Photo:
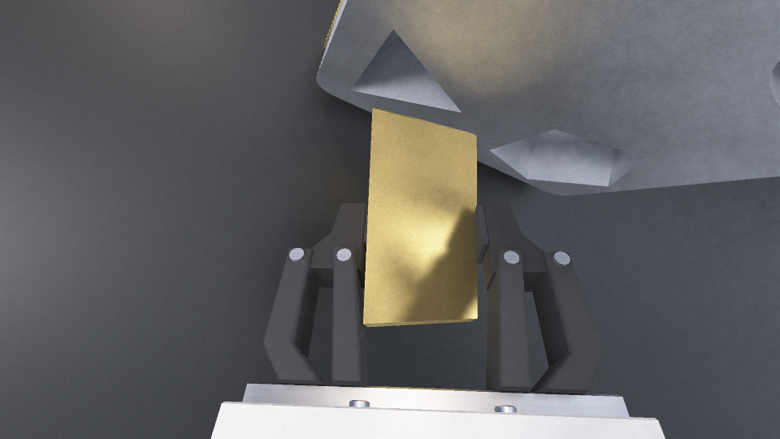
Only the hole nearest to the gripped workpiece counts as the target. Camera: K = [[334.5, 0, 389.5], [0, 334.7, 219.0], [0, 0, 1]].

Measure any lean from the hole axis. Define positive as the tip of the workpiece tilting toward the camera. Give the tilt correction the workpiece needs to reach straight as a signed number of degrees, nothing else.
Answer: 2.1
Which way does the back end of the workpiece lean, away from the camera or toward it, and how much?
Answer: Toward the camera, 2.1 degrees.
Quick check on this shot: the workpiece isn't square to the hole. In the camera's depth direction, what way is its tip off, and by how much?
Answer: Away from the camera, 2.1°
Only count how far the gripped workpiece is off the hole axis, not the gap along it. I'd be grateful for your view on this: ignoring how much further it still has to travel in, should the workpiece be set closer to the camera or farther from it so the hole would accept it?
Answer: closer
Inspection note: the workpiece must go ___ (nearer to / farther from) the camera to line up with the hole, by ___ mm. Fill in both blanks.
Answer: Nearer to, 5 mm
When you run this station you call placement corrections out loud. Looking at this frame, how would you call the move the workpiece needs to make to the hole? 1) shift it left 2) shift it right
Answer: 1
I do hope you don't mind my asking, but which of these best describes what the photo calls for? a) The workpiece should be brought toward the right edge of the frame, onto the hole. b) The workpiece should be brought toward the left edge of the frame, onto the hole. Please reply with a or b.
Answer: b
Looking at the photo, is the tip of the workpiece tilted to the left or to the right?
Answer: To the left.
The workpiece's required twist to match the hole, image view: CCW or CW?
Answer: CW
